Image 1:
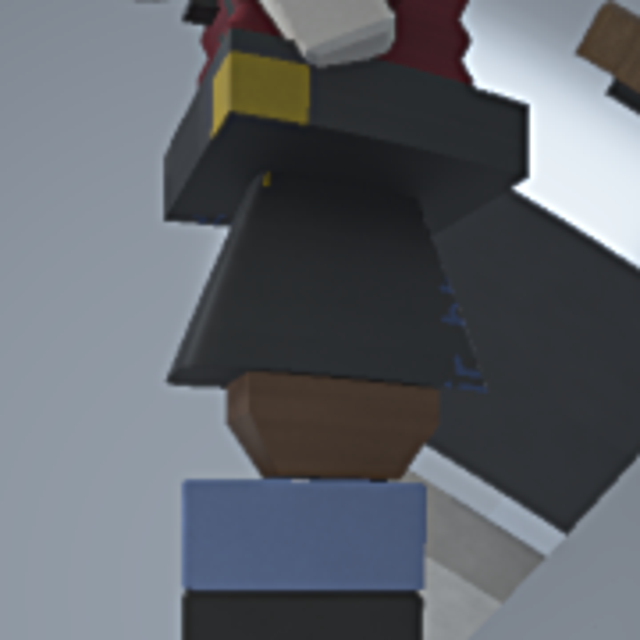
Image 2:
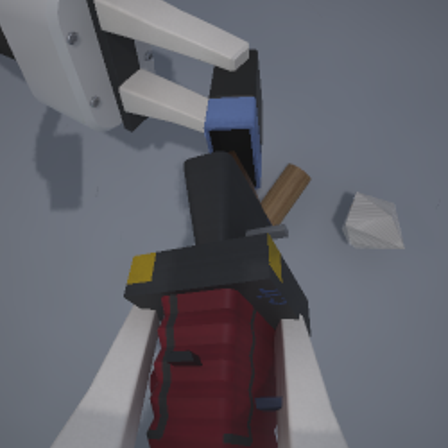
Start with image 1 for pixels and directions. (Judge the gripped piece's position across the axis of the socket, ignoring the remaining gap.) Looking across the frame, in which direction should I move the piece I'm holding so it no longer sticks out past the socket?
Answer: To the left.
